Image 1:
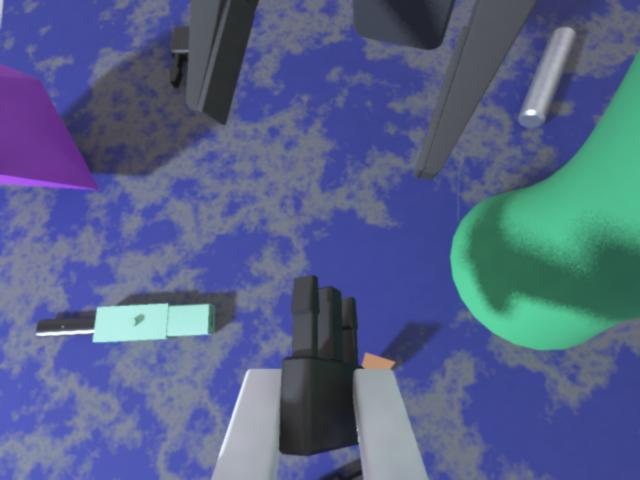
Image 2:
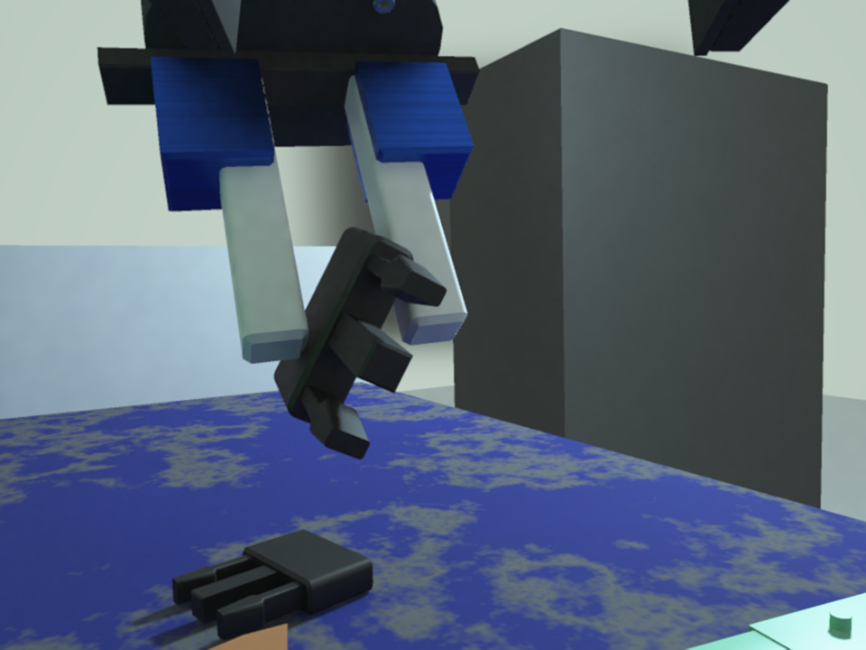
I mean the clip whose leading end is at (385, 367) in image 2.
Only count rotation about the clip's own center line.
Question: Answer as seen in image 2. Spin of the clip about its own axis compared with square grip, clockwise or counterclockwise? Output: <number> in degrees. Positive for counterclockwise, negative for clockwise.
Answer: -30
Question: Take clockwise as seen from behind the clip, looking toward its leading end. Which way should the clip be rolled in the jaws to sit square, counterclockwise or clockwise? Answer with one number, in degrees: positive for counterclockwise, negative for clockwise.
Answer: -30
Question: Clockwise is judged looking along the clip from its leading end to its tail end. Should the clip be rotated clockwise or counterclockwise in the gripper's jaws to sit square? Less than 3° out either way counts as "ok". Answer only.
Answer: Counterclockwise
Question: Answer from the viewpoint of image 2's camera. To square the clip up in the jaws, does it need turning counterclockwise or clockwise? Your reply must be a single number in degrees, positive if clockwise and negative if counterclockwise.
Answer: -30
